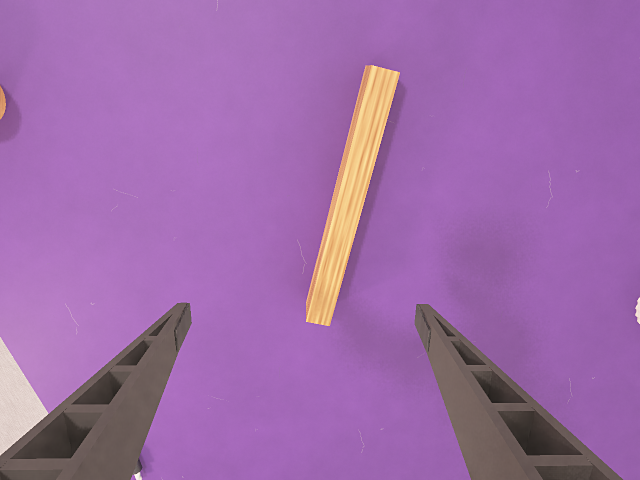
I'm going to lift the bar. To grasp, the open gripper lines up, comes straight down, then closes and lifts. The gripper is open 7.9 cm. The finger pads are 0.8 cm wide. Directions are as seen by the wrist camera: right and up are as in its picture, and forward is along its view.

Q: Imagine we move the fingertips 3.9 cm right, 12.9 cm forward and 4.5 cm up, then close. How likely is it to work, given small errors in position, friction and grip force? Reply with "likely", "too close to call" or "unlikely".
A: too close to call

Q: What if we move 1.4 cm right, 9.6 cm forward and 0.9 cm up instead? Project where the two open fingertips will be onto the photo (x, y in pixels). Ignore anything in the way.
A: (264, 268) and (403, 269)

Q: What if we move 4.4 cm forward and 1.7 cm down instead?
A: (219, 335) and (394, 335)

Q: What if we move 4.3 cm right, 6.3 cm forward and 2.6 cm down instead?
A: (314, 344) and (473, 344)

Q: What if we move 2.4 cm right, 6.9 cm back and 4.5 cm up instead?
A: (213, 139) and (608, 145)
